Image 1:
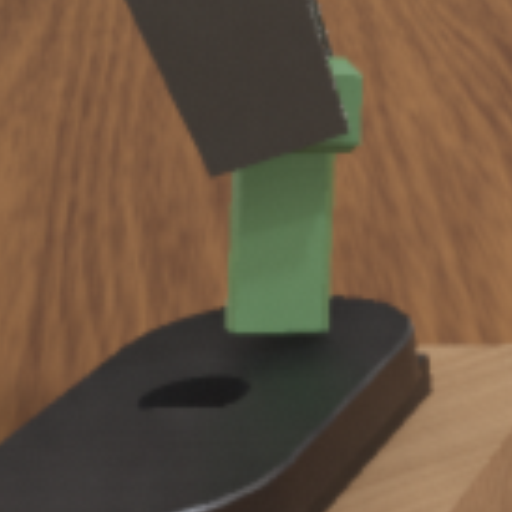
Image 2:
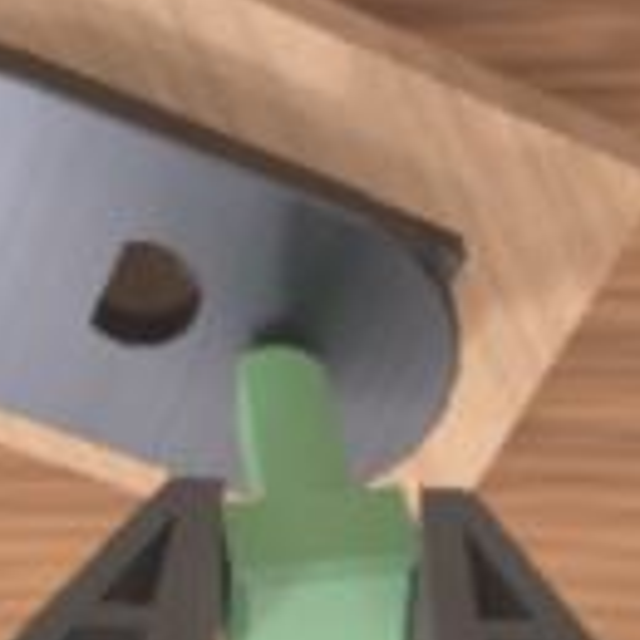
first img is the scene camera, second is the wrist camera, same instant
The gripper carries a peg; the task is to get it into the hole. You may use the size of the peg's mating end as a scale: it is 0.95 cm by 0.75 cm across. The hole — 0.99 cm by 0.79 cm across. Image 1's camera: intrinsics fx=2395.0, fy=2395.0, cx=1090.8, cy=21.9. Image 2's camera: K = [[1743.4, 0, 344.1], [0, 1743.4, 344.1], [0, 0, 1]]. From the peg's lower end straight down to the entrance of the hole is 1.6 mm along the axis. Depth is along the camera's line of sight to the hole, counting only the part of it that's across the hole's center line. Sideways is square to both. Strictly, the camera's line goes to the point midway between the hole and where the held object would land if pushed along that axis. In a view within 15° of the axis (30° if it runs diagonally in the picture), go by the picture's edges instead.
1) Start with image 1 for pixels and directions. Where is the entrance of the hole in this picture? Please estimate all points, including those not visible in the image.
(193, 395)
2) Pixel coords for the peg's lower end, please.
(277, 329)
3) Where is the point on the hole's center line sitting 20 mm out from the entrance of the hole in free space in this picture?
(164, 189)
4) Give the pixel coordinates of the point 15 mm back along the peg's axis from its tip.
(283, 176)
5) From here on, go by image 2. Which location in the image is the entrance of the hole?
(139, 295)
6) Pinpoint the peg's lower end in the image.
(270, 389)
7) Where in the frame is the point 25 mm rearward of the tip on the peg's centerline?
(322, 619)
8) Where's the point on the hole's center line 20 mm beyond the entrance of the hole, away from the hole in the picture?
(118, 434)
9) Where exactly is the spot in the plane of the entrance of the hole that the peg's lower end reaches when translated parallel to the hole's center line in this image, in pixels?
(271, 379)
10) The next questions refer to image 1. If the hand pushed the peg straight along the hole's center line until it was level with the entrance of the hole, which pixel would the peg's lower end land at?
(279, 345)
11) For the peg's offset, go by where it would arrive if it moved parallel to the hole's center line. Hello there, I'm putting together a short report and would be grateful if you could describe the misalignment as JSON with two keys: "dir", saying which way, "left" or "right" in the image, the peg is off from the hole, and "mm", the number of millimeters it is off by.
{"dir": "right", "mm": 8.2}
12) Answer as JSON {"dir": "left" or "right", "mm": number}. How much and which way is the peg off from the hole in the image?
{"dir": "right", "mm": 8.2}
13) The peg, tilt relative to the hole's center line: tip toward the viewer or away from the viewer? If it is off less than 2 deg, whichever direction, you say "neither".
toward
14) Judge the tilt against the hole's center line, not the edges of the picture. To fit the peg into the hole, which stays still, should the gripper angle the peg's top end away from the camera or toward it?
Angle the top end 9 degrees toward the camera.
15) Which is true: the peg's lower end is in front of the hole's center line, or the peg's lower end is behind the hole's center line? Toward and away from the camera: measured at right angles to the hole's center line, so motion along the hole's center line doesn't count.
behind
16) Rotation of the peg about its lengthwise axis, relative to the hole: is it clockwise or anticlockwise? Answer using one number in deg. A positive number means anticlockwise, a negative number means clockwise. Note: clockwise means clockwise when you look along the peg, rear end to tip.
24
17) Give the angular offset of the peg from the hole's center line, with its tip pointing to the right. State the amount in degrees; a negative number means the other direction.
-9
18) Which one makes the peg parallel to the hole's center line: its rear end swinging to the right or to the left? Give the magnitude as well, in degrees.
left, 9 deg
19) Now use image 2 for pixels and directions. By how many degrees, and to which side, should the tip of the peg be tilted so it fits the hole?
10° to the right
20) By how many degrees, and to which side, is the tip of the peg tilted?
10° to the left
